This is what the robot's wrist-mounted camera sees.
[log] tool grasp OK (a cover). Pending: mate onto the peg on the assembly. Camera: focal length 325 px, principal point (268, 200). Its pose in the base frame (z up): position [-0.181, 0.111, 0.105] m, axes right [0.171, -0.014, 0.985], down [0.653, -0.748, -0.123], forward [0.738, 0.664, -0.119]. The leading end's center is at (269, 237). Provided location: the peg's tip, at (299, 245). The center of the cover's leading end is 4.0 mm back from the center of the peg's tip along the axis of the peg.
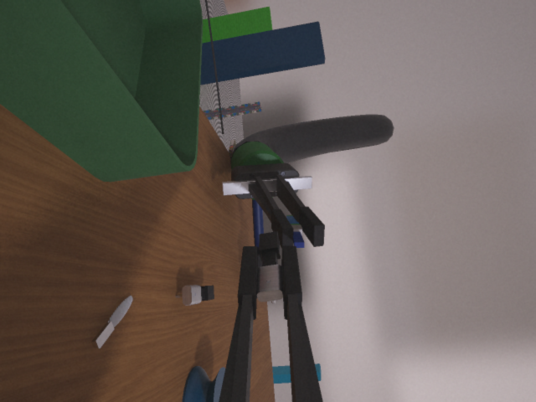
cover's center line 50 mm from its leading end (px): (269, 295)
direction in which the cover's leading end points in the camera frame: [0.00, -0.48, 0.88]
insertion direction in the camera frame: [0.02, -0.10, 0.99]
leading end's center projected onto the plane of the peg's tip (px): (269, 236)
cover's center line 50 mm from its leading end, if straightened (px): (267, 260)
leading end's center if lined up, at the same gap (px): (299, 246)
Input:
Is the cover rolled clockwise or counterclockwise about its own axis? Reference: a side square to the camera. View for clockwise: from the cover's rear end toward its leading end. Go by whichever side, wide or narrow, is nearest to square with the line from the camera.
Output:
counterclockwise
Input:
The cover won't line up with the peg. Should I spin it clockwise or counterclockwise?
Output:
Spin it 10° clockwise.
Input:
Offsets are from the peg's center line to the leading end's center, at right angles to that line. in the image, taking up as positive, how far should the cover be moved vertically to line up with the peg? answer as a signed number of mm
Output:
-6 mm
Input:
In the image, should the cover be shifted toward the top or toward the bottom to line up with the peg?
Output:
Toward the bottom
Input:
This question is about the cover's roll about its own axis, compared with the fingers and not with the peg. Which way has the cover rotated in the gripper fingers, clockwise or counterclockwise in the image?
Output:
Counterclockwise
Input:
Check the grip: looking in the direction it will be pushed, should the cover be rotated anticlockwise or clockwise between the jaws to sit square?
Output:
It should be rotated clockwise between the jaws.
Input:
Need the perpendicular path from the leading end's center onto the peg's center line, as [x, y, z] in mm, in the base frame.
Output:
[7.2, -4.4, 18.6]
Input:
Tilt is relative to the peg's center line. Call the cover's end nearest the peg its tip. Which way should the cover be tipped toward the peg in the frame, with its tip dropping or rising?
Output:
dropping
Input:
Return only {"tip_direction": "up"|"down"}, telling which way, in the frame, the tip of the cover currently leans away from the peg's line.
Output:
{"tip_direction": "up"}
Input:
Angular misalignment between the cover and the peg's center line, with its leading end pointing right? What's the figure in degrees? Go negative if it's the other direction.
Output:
-1
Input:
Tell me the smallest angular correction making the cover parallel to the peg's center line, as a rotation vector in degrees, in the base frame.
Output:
[-3, 0, -23]
